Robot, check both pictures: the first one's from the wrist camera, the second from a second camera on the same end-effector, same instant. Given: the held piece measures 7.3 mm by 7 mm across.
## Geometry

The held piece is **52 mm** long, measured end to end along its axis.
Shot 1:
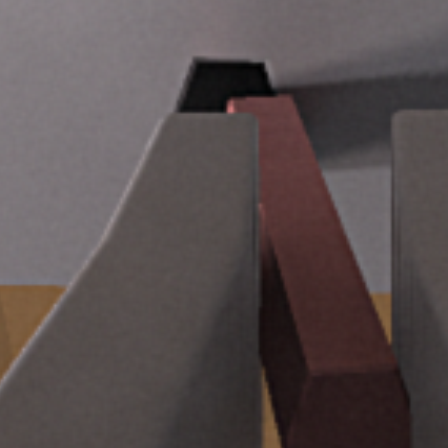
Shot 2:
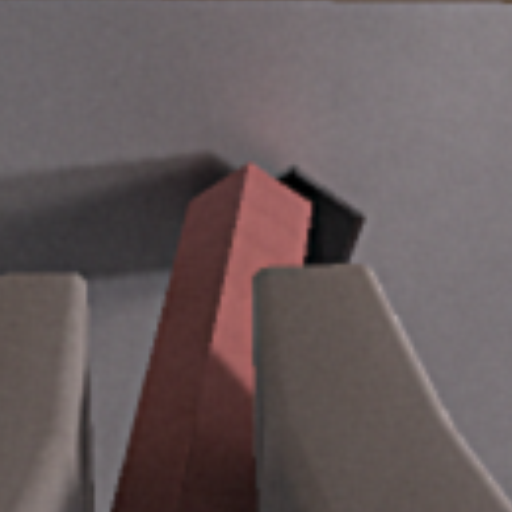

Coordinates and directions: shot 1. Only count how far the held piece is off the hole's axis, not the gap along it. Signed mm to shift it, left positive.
2.6 mm

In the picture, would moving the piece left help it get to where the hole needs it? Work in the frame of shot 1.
Yes

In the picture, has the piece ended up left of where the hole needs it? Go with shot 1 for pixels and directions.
No

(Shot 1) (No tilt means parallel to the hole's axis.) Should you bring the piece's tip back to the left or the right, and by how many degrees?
The right, 6.2°

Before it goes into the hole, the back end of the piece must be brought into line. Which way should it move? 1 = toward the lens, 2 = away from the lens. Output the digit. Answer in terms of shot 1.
2

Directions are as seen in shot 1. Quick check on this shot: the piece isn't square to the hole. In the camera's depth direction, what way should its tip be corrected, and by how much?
Toward the camera, 5.7°

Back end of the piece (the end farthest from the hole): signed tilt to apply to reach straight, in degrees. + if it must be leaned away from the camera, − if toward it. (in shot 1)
5.7°

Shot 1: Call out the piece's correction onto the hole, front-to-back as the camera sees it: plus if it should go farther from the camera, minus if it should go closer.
-1.6 mm

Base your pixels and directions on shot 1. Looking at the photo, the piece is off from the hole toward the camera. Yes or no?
No
